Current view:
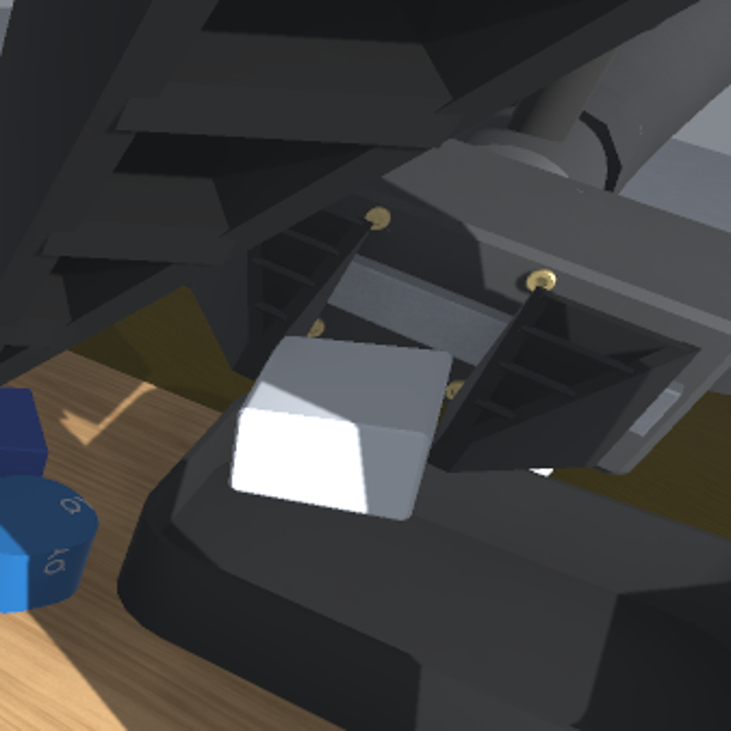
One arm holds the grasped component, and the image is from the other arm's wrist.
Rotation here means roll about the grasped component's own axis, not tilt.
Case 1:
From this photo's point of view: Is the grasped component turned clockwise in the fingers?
no
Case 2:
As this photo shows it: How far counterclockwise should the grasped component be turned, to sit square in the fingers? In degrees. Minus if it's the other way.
-18.7
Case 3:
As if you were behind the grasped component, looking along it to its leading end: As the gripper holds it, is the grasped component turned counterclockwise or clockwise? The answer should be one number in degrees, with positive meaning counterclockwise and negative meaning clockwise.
-18.7
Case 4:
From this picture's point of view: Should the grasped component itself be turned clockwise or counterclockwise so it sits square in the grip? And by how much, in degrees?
clockwise, 18.7°
